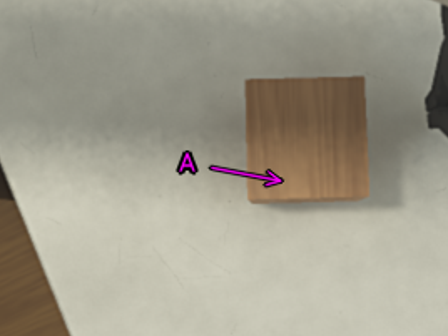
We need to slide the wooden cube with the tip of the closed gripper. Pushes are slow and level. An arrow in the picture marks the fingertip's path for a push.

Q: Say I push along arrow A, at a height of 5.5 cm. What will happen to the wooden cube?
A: It slides, and turns counterclockwise by about 20° (seen from above).
